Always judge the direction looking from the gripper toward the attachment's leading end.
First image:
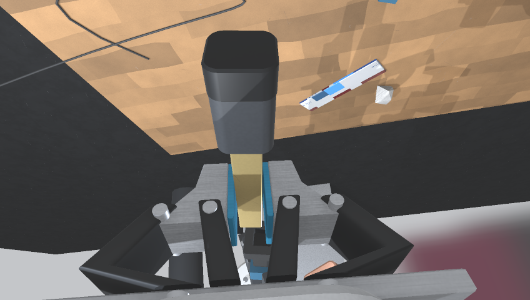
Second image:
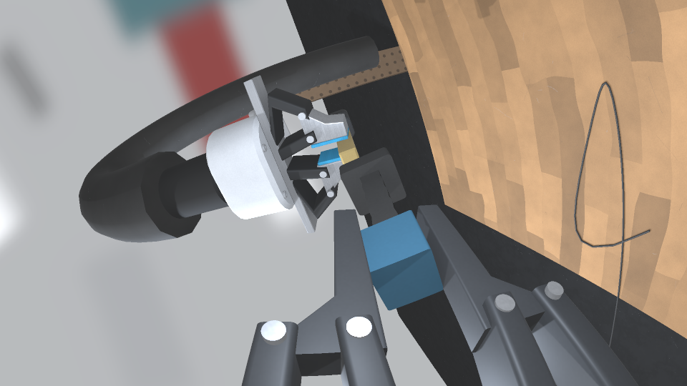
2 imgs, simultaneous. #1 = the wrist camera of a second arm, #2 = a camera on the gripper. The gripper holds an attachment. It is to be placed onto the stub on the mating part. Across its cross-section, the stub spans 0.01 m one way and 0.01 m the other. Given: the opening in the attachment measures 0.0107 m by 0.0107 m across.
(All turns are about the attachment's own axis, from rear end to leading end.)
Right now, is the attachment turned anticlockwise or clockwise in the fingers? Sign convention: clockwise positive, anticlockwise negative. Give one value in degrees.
-24

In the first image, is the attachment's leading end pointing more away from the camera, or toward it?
toward

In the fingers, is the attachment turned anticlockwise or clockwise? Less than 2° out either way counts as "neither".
anticlockwise
